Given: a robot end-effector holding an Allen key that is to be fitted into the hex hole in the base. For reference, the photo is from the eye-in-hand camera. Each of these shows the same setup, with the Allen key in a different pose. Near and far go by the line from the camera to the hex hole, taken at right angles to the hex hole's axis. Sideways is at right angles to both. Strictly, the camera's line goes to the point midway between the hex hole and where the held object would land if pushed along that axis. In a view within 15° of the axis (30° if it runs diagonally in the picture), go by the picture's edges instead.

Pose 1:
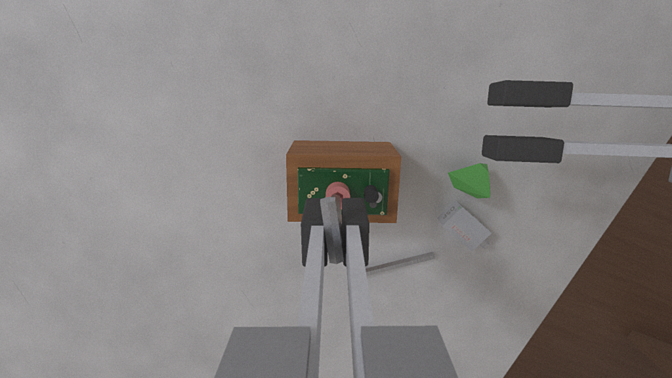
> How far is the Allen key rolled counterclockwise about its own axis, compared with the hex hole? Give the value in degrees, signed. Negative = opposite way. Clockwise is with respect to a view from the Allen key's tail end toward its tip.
9
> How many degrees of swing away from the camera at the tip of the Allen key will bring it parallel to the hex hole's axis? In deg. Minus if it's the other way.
0
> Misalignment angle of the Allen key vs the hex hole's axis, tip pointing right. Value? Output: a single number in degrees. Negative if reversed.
0
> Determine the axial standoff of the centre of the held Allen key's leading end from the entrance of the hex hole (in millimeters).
4.2 mm

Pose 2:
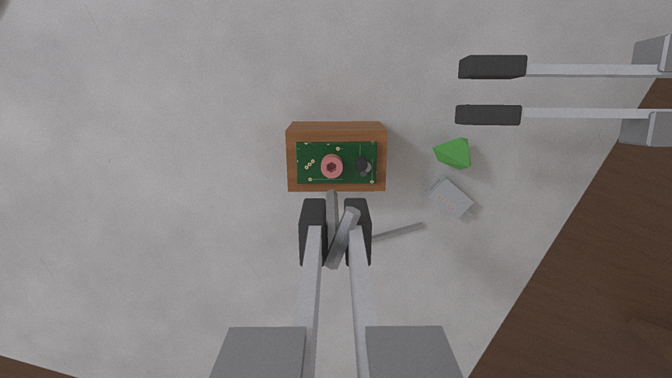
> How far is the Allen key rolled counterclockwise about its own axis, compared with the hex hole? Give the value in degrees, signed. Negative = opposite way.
-20
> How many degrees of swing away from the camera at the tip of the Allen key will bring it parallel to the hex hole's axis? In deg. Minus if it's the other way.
5
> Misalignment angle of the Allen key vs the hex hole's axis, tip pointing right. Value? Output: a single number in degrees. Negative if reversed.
-1
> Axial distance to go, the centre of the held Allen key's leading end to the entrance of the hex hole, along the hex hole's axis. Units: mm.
Unclear when looking along the axis: probably 26 to 46 mm. A look from the side would settle it.

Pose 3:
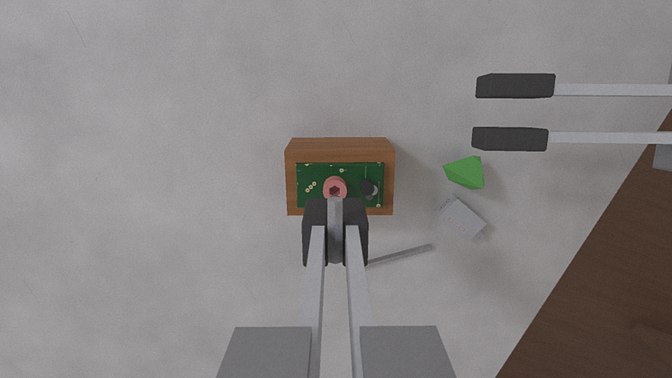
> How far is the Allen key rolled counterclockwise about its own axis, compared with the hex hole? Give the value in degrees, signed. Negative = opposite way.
0
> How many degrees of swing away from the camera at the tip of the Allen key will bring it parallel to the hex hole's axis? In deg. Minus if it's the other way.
0
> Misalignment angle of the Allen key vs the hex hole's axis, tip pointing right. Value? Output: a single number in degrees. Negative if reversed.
0
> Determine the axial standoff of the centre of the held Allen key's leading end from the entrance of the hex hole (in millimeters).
11.1 mm

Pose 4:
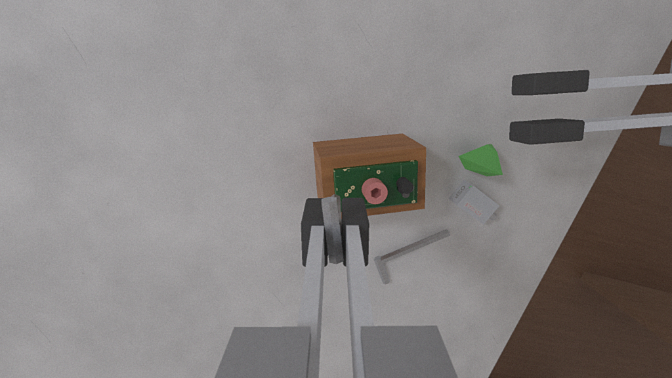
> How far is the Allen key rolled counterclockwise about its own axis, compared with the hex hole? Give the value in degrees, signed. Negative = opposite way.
3
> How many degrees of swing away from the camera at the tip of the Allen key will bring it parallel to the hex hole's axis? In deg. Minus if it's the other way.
-6
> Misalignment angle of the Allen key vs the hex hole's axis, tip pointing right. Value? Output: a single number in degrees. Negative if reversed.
7
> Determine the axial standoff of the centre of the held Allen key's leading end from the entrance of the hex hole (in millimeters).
12.4 mm

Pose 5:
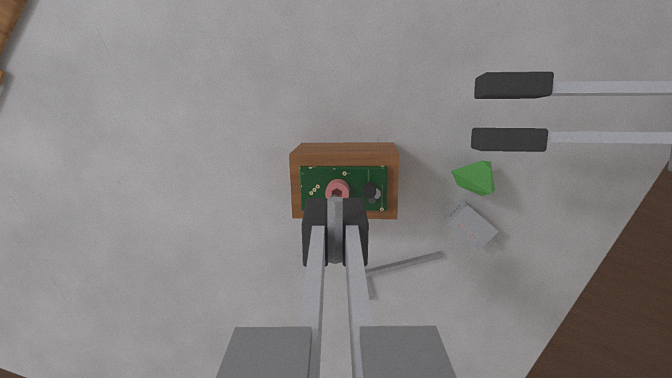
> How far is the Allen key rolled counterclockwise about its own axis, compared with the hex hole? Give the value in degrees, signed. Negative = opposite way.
-1
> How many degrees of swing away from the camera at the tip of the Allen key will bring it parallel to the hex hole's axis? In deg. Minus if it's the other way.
1
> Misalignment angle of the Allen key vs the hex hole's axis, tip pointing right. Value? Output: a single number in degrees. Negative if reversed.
-5
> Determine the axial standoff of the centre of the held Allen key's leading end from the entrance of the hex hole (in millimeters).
12.2 mm

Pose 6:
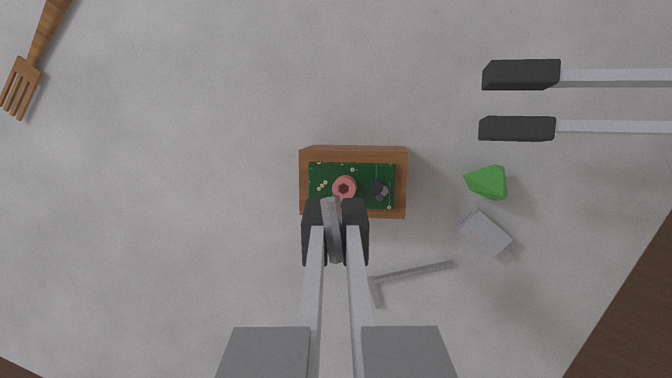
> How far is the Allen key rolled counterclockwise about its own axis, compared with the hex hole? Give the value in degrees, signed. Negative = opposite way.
7
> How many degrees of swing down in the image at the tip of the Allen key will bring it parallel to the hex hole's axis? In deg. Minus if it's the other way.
7
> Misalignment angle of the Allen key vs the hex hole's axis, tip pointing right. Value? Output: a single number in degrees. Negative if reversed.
-8
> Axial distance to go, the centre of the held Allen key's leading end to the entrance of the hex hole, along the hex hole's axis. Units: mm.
Unclear when looking along the axis: probably 9 to 28 mm. A look from the side would settle it.

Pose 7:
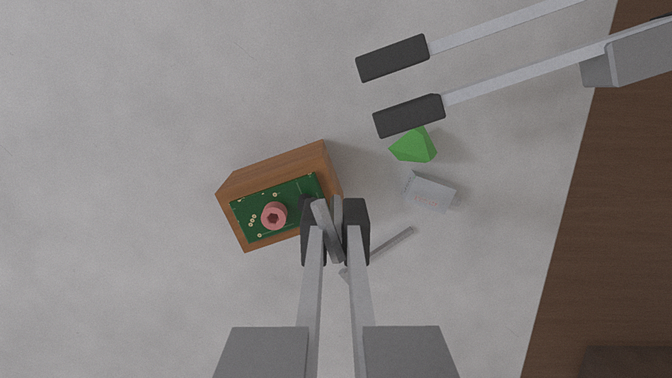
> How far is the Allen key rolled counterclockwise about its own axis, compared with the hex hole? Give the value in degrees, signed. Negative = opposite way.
-1
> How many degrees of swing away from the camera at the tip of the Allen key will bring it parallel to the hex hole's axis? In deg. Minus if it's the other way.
-2
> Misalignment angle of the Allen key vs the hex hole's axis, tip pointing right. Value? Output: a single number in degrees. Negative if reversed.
1
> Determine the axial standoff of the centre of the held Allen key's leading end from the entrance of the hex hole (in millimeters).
0.7 mm

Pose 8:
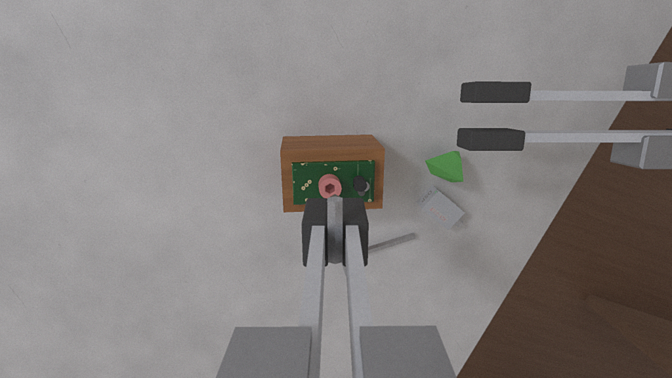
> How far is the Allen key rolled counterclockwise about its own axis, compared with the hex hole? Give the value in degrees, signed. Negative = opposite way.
0
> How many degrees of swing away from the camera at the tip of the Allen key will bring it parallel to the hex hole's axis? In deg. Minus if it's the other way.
-3
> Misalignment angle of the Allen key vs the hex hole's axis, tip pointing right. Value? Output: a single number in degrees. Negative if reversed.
5
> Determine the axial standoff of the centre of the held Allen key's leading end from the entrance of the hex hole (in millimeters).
22.6 mm
